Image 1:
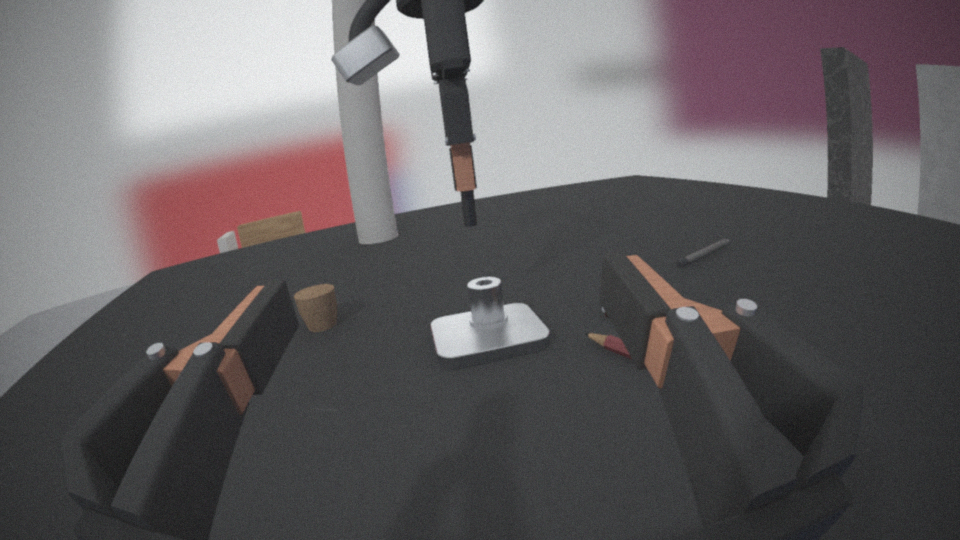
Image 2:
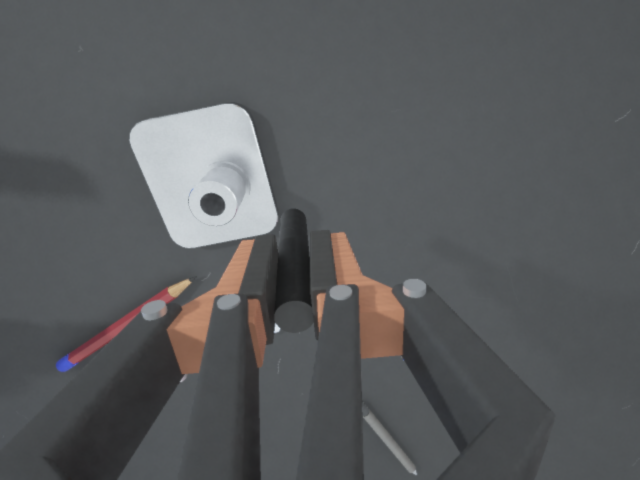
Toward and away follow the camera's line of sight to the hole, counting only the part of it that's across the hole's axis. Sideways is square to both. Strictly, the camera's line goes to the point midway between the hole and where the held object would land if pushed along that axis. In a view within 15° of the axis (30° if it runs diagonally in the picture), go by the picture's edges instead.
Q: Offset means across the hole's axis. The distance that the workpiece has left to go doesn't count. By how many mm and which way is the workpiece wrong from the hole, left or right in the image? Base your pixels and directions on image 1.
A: 4.2 mm left
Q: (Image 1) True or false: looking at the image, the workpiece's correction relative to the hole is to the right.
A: True
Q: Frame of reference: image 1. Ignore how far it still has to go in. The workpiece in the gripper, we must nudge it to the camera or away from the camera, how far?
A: To the camera, 37.5 mm.
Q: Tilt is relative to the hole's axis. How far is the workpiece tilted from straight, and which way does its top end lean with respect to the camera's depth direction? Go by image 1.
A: 2 degrees, top end away from the camera
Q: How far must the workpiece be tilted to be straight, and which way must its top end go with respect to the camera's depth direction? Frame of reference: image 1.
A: 2 degrees, top end toward the camera
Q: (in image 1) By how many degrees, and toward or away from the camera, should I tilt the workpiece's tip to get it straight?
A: 2 degrees, away from the camera.
